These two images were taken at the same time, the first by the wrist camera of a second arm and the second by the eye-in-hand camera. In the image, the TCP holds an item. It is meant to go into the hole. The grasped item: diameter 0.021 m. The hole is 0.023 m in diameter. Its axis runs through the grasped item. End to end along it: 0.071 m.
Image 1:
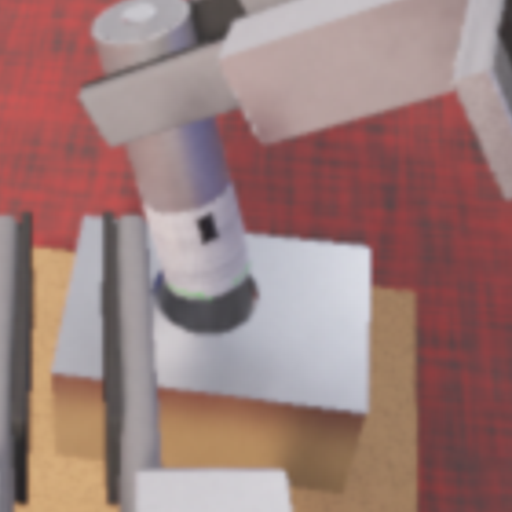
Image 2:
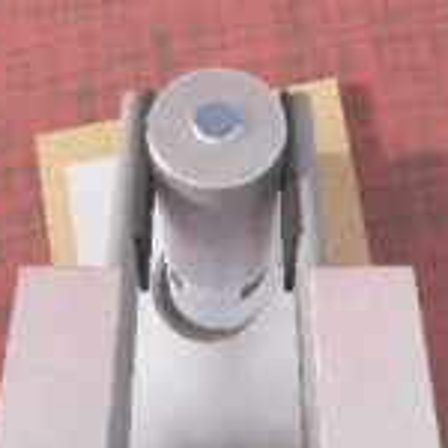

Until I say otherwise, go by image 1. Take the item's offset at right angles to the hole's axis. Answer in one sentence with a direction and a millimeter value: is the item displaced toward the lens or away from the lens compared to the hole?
It is displaced 3.0 mm away from the lens.
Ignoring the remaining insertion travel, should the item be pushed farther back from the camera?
No.
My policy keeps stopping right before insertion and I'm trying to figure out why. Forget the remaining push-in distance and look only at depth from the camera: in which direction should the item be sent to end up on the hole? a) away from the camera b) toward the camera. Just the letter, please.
b
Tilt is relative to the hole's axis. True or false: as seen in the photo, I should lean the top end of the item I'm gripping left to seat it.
False
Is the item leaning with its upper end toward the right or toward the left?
Its upper end is leaning toward the left.
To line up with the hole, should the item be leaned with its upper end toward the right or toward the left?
Its upper end should be leaned toward the right.
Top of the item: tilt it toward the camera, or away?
Toward
